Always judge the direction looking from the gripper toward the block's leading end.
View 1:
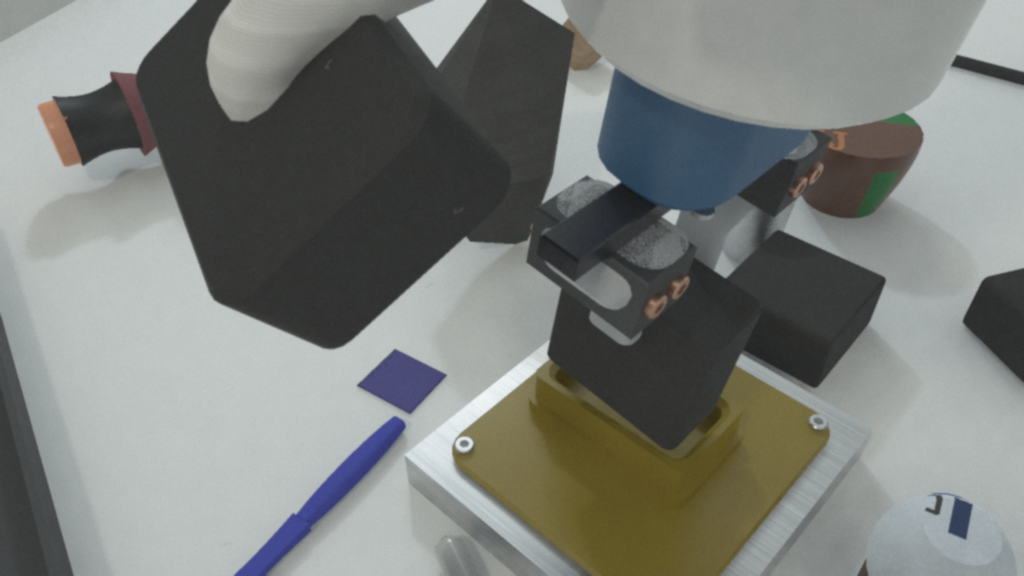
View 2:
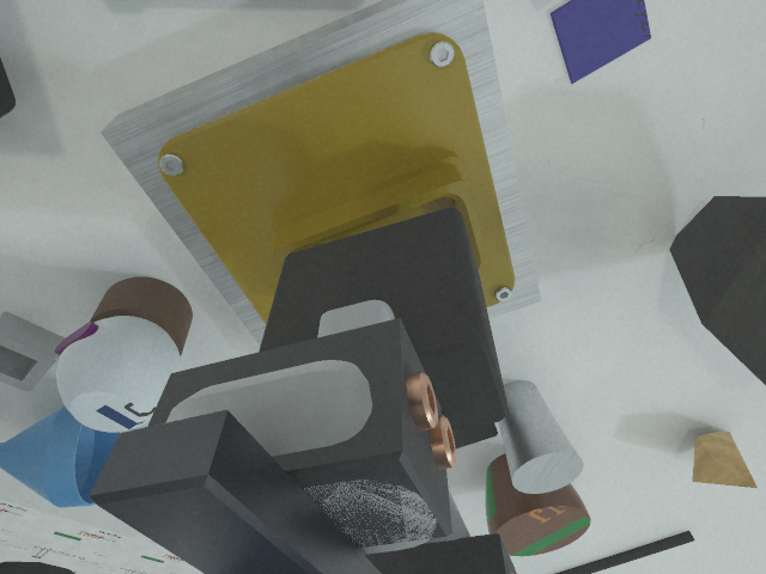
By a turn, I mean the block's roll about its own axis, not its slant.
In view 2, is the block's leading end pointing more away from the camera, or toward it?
Away
